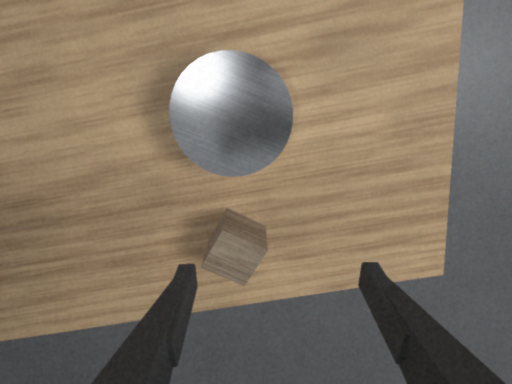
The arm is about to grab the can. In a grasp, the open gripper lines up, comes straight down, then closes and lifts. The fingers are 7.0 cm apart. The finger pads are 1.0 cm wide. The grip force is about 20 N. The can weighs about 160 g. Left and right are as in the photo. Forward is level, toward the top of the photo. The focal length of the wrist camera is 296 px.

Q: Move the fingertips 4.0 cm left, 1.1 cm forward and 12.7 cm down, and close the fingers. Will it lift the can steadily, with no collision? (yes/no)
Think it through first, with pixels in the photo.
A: Open fingertips: (173, 164) and (260, 163)
Their height above the table: 1.1 cm
Way in: a finger hits the can at (261, 165).
Answer: no
